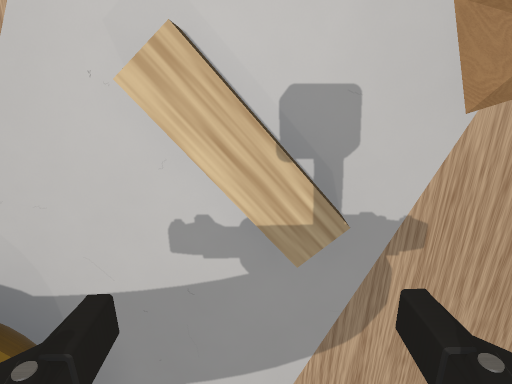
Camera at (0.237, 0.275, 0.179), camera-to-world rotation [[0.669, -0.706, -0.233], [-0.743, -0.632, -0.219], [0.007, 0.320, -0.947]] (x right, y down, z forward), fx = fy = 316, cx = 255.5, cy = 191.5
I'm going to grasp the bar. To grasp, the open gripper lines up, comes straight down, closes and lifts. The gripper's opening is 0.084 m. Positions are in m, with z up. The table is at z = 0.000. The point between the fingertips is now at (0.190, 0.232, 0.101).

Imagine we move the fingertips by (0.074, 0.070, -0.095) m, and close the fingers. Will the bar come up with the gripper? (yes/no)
no

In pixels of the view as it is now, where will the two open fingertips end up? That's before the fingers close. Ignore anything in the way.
(161, 3) and (336, 1)

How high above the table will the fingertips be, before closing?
0.006 m

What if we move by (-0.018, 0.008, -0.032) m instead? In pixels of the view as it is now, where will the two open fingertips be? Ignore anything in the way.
(106, 275) and (316, 272)

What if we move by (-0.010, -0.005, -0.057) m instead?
(162, 251) and (337, 248)
